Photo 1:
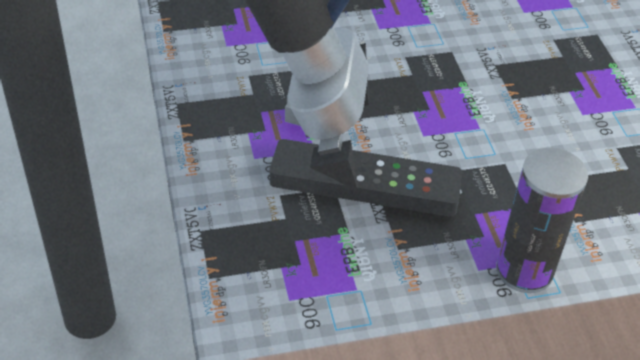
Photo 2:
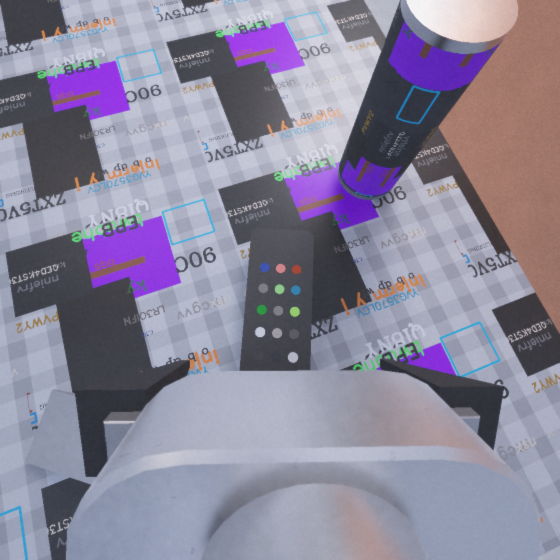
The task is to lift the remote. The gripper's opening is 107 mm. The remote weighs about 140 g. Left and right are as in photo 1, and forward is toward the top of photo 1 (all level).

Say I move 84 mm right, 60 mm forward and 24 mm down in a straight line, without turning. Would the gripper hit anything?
No
